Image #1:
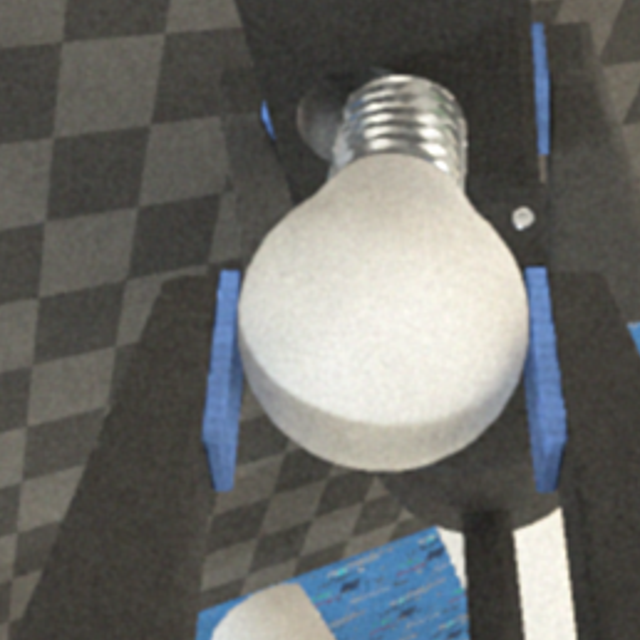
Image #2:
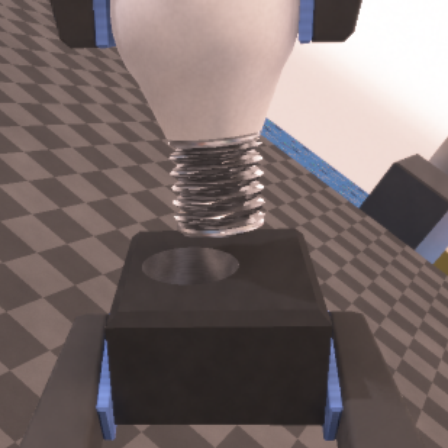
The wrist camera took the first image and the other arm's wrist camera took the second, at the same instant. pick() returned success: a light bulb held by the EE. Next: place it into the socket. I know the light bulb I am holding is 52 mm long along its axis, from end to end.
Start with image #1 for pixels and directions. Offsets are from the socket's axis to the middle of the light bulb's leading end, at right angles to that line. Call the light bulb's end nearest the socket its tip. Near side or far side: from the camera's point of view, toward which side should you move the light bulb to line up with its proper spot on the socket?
Far side

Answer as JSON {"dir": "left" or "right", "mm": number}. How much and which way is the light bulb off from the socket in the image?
{"dir": "right", "mm": 5}

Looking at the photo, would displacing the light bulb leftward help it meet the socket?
Yes

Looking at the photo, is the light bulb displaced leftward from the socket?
No

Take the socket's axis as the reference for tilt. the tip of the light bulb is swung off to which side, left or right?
right

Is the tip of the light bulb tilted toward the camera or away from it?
away

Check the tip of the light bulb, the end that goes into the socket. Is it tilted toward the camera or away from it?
Away from it

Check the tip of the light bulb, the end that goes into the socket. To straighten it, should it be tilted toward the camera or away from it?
Toward the camera
